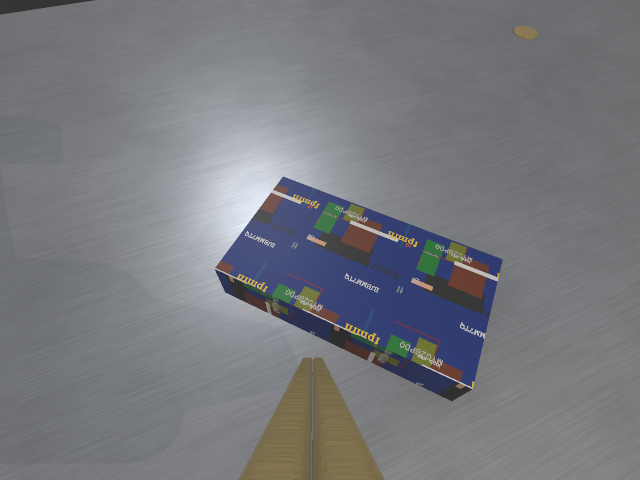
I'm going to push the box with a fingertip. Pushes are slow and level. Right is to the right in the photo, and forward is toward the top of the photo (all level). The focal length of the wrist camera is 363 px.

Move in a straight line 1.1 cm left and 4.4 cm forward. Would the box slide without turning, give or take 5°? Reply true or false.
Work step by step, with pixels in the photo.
The push goes from (312, 376) to (291, 280).
In the photo, it goes mostly up.
The center of mass is at (358, 276).
The push's line passes left of the center of mass.
Pushing up, left of the center of mass, turns it clockwise.
Answer: false
